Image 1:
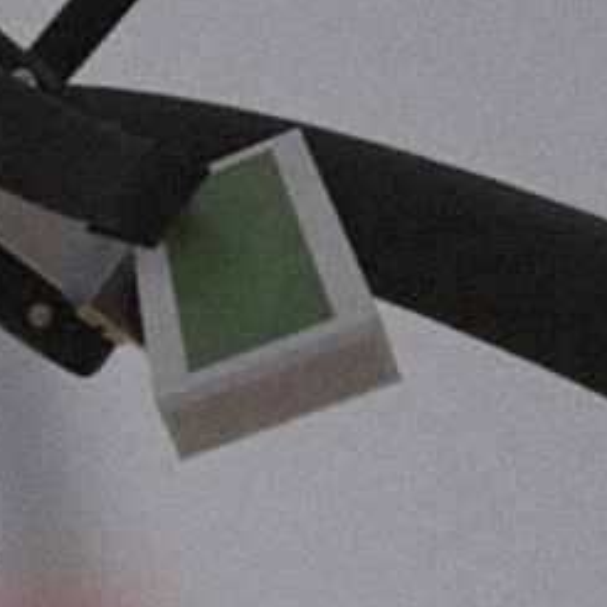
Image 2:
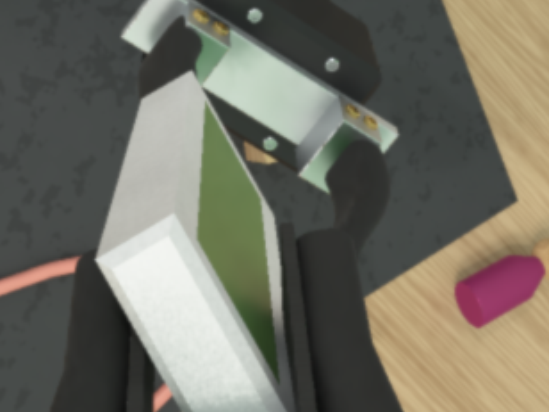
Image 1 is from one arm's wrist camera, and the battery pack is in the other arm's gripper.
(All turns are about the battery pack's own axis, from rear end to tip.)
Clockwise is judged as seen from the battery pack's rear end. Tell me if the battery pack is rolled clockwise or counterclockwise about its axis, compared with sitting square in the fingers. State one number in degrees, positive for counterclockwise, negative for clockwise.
+27
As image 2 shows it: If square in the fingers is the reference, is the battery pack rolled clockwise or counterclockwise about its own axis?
counterclockwise
